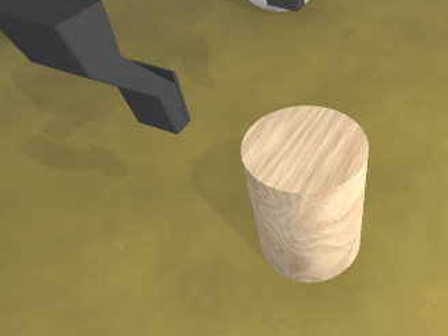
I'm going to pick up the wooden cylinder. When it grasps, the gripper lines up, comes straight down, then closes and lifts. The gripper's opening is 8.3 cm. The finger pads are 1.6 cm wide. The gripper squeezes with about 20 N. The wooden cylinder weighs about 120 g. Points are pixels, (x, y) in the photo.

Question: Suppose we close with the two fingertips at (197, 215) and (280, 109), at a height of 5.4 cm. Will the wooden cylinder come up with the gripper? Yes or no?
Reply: No
